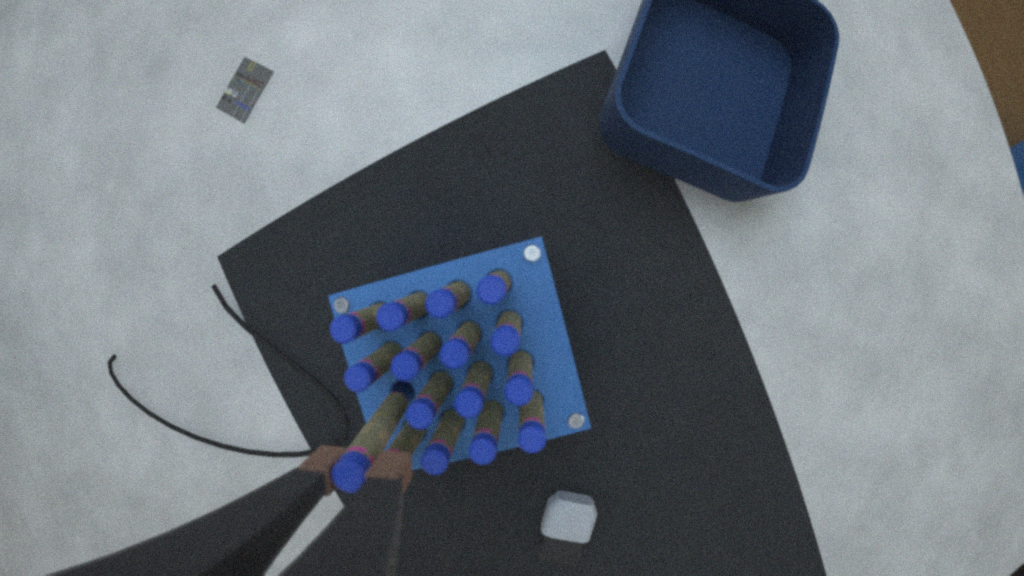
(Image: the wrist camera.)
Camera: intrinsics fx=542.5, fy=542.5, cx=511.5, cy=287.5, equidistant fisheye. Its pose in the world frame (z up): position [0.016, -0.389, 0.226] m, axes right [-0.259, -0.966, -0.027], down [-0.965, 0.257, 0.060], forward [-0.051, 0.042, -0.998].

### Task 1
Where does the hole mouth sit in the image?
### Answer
(402, 392)
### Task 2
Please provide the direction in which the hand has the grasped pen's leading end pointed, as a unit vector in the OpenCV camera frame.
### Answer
[-0.04, -0.06, 1.00]
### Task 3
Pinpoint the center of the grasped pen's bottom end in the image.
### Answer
(402, 393)
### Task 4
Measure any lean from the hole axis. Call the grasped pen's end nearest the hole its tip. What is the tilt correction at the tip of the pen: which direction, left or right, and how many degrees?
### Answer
Right, 3.6°
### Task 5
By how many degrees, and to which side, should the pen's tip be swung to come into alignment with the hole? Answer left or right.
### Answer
3.6 degrees, right
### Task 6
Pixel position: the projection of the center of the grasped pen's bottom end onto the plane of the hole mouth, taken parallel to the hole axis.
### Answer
(403, 392)
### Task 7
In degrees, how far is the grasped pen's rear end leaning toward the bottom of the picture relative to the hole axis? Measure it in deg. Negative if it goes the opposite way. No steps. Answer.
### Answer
-0.3
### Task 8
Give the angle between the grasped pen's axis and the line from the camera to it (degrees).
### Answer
17.1 degrees
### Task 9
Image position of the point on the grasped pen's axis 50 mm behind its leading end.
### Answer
(379, 428)
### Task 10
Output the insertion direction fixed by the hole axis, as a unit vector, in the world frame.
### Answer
[0.00, 0.00, -1.00]
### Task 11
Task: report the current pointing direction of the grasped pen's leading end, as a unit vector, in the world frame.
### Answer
[0.01, 0.06, -1.00]
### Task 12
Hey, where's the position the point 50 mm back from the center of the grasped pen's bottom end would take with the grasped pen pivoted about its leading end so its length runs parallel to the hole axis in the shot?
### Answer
(370, 429)
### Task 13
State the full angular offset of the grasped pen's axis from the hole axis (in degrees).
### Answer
3.6 degrees
